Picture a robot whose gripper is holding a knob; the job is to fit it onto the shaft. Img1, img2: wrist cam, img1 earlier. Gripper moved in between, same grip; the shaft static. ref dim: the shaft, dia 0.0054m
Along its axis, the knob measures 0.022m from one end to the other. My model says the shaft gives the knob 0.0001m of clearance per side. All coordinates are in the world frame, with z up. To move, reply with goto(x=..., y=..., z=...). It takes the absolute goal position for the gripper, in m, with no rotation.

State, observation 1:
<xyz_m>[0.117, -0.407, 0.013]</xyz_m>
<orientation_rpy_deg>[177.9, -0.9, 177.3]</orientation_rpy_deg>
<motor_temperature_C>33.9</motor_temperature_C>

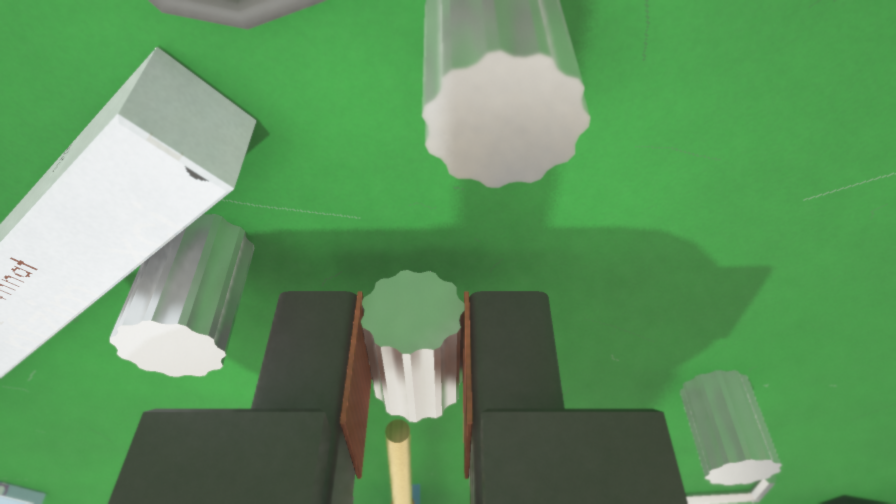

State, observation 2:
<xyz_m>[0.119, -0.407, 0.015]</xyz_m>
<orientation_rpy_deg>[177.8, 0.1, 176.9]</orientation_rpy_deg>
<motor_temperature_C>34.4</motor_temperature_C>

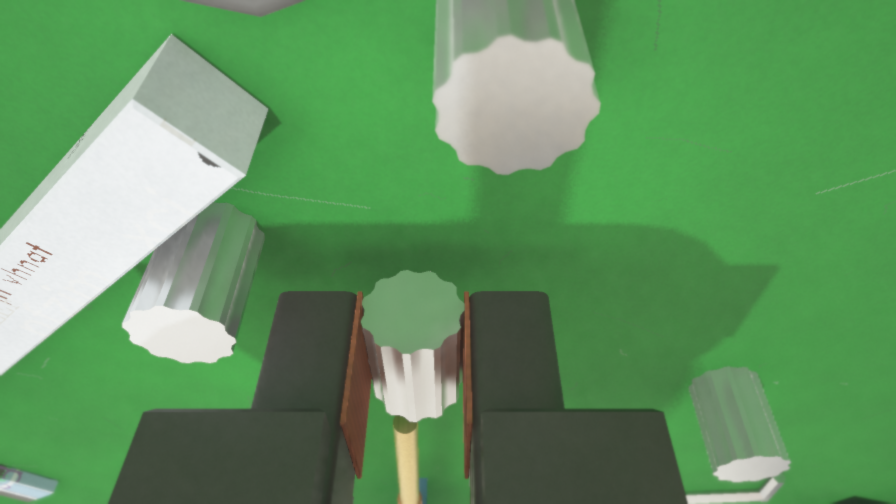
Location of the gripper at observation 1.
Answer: [0.117, -0.407, 0.013]
